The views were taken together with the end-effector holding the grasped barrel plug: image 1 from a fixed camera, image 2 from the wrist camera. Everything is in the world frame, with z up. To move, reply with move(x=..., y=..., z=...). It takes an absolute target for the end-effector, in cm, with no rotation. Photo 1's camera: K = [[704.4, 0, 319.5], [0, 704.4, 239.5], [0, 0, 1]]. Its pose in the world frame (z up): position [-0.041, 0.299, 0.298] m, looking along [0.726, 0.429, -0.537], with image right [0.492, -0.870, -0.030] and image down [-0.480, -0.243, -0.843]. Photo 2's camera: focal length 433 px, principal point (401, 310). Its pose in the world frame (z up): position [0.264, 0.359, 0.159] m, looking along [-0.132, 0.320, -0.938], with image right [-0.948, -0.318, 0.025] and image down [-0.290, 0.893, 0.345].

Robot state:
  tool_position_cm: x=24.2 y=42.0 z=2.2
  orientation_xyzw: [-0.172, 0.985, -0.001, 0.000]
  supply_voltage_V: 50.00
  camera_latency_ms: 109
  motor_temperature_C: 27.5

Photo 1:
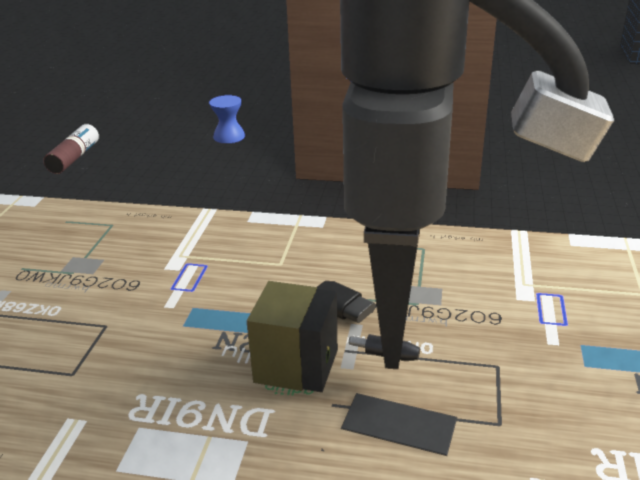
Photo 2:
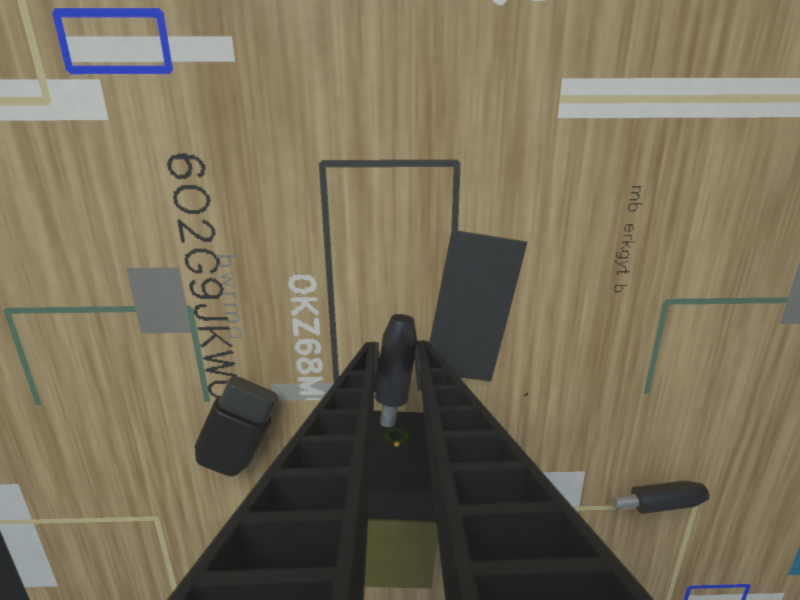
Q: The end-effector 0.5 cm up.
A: move(x=24.2, y=42.0, z=2.7)
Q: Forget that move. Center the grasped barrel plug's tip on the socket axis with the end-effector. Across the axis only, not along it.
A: move(x=23.8, y=41.9, z=1.2)
